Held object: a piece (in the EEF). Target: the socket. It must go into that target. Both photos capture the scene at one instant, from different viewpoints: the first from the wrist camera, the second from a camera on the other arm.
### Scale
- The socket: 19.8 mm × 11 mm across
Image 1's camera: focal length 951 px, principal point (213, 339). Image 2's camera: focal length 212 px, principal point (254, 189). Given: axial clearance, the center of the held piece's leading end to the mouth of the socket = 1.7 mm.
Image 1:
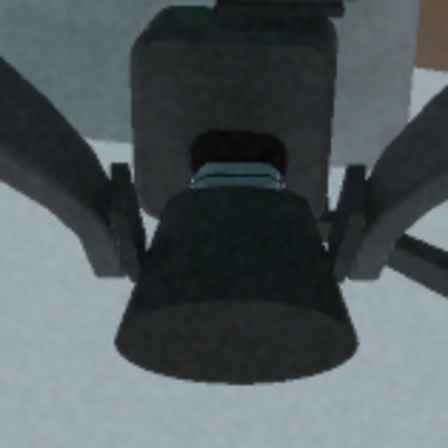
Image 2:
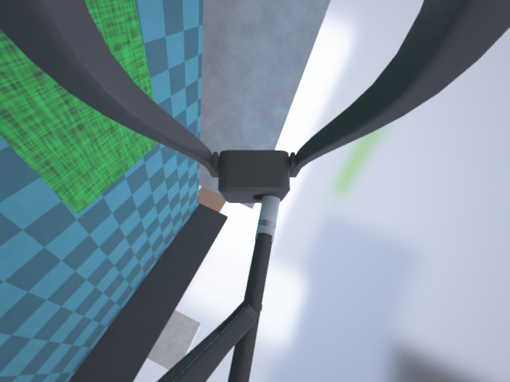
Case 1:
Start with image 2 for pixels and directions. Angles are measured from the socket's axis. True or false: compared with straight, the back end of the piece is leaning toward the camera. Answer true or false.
true
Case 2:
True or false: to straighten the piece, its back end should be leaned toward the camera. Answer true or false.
false
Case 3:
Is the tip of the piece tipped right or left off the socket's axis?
right
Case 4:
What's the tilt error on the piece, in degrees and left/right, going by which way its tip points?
11.0° right
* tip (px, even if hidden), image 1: (237, 187)
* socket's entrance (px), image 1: (237, 158)
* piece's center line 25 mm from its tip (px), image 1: (237, 212)
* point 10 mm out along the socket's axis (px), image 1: (232, 175)
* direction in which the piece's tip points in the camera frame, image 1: [0.03, -0.33, 0.94]
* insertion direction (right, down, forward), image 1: [0.12, -0.50, 0.85]
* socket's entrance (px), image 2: (261, 197)
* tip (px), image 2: (271, 200)
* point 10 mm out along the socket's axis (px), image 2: (261, 213)
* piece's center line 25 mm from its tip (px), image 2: (263, 240)
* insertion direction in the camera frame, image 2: [0.00, -0.97, 0.23]
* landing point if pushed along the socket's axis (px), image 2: (271, 197)
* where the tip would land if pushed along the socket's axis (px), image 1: (238, 184)
